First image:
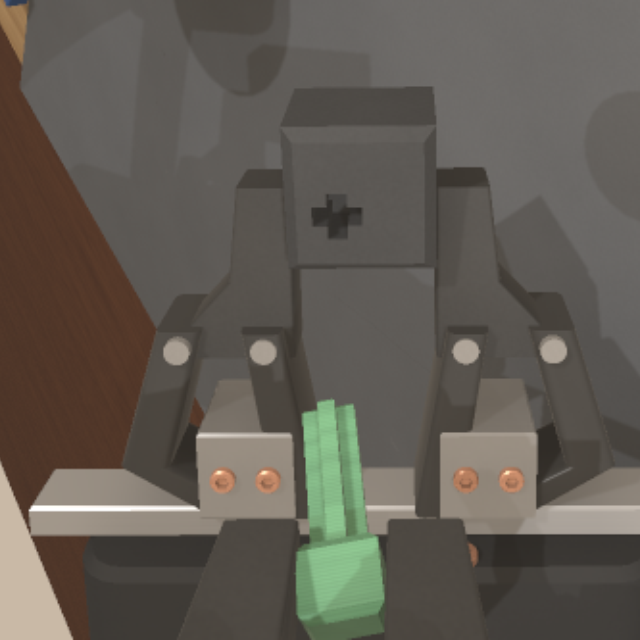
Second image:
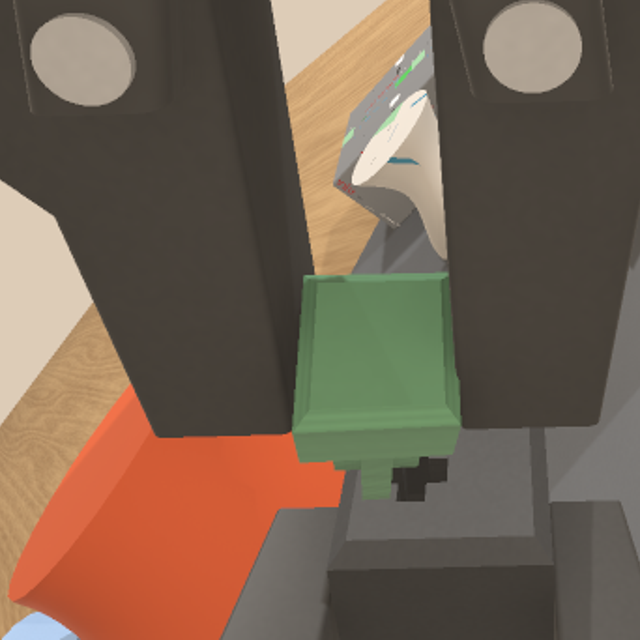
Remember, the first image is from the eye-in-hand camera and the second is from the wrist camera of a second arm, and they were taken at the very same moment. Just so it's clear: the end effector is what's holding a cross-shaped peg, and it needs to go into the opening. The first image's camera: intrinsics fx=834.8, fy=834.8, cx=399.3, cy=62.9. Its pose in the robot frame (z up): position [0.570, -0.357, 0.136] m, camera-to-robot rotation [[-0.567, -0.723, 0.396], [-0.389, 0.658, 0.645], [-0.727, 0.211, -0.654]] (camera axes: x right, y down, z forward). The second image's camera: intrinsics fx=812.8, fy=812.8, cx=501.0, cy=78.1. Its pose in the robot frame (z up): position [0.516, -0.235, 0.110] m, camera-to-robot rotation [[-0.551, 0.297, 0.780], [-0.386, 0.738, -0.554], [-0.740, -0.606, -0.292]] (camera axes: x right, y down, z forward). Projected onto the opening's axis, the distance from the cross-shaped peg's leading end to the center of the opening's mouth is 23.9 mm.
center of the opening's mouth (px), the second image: (413, 470)
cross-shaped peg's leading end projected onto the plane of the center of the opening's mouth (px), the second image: (399, 621)
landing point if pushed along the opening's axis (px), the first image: (341, 310)
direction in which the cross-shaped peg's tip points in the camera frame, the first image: [-0.14, -0.67, 0.73]
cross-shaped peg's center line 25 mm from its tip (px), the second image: (378, 349)
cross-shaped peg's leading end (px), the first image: (329, 410)
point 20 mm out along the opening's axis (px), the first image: (325, 286)
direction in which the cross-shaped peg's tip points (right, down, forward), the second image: [-0.12, 0.63, 0.77]
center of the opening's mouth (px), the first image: (337, 217)

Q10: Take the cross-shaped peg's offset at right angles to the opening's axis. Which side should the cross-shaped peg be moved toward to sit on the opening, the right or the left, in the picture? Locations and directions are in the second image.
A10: right

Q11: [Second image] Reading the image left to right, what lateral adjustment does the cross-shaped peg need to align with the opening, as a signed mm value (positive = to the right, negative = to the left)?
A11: +3.4 mm
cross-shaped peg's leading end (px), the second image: (376, 455)
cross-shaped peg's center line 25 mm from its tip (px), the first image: (346, 616)
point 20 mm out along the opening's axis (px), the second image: (399, 344)

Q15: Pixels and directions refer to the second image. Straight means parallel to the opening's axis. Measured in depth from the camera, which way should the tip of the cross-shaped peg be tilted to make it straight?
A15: Toward the camera

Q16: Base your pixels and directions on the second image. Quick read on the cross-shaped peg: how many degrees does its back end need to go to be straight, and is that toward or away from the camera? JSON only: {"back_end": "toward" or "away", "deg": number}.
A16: {"back_end": "away", "deg": 26.2}

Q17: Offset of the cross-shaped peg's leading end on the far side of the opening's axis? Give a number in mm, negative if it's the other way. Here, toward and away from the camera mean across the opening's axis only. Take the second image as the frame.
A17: -17.1

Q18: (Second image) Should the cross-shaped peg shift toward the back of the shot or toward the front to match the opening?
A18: Toward the back

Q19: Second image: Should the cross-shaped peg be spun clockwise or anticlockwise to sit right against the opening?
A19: clockwise

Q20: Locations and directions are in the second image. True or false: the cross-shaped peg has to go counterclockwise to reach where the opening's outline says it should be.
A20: False.
